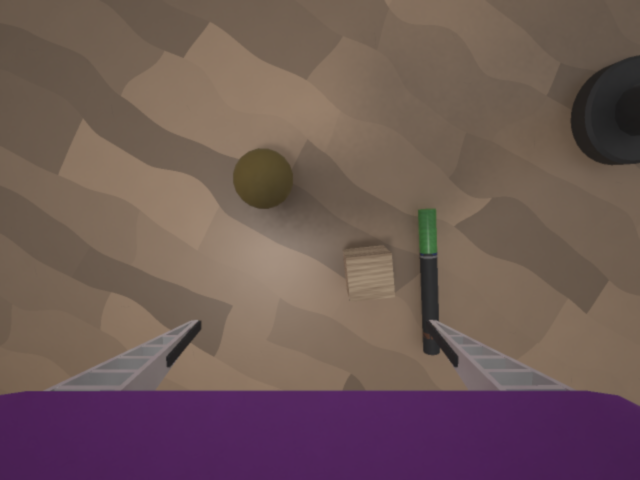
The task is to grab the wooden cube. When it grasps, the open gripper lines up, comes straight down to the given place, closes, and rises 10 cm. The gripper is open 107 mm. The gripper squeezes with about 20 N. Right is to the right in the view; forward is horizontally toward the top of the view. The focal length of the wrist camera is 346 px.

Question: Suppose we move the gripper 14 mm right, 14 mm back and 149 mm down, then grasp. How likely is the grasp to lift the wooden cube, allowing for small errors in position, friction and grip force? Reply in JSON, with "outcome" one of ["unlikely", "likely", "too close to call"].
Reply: {"outcome": "too close to call"}
